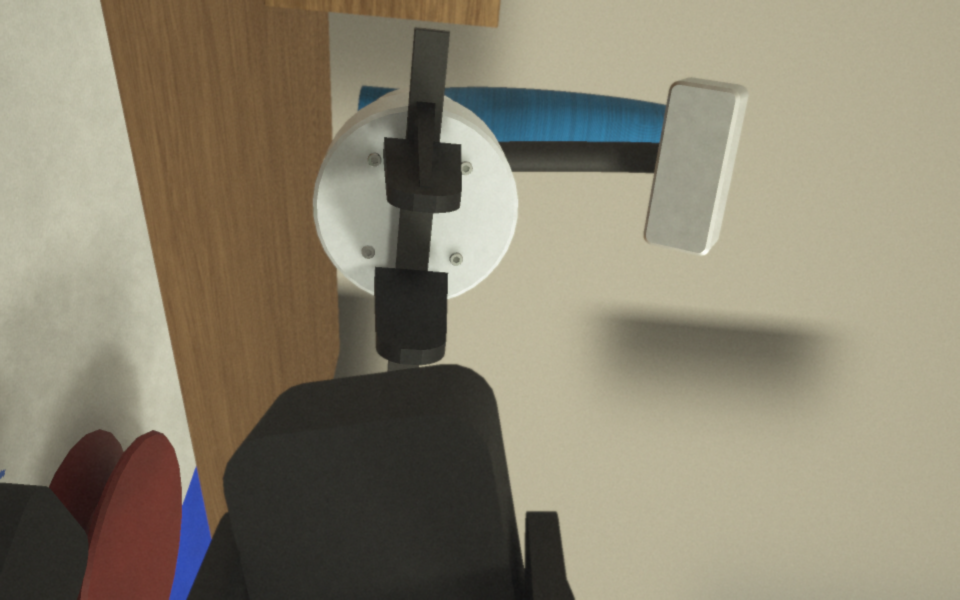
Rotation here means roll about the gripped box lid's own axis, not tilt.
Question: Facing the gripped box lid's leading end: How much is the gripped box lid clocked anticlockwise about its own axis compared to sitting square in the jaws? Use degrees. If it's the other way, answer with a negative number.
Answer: -9
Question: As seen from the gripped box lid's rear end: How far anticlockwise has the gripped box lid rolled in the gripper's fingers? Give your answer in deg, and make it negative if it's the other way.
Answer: 9
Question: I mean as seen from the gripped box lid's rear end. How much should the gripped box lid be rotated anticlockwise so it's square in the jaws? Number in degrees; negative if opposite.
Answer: -9
